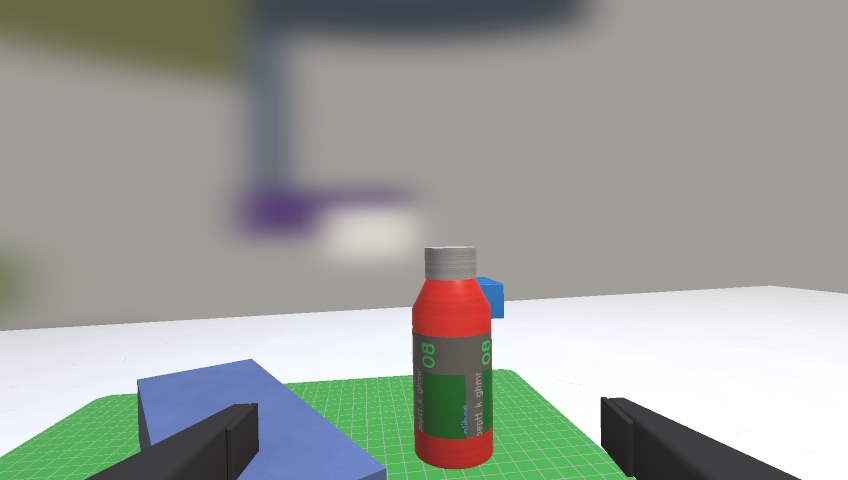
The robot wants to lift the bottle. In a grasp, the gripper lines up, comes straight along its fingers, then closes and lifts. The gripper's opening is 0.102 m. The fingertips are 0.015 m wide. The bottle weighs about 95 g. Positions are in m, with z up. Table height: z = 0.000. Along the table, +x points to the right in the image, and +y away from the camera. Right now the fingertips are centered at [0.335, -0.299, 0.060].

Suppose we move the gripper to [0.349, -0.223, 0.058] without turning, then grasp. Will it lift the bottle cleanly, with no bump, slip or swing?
No
